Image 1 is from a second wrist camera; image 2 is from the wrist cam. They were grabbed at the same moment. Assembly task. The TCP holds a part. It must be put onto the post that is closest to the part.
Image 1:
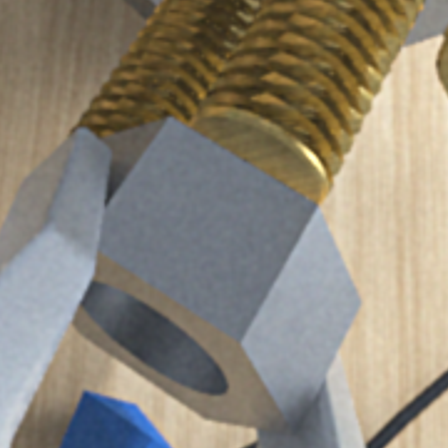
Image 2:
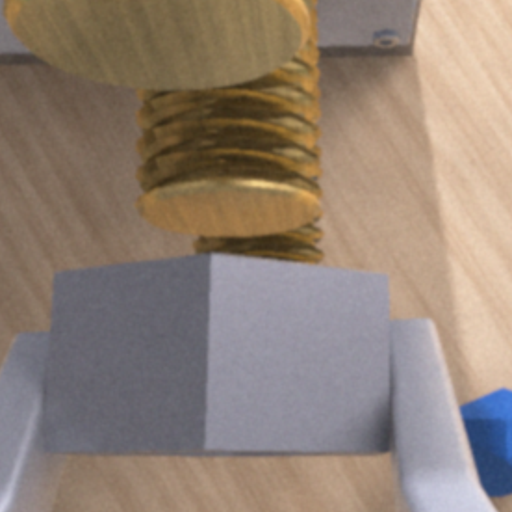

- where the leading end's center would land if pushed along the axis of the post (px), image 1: (254, 164)
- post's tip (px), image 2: (229, 216)
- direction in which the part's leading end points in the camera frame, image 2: [0.00, -0.98, 0.20]
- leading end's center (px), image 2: (231, 288)
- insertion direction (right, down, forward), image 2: [-0.04, -0.98, 0.22]
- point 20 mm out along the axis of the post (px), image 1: (189, 279)
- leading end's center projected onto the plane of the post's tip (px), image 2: (230, 216)
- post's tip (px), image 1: (254, 164)
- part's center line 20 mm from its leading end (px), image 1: (151, 335)
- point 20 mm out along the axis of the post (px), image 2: (231, 373)
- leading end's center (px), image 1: (225, 216)
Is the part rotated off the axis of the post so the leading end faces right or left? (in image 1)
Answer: right
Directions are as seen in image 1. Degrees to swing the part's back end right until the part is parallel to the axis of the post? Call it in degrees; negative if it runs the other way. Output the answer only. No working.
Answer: 3
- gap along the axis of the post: 0.009 m
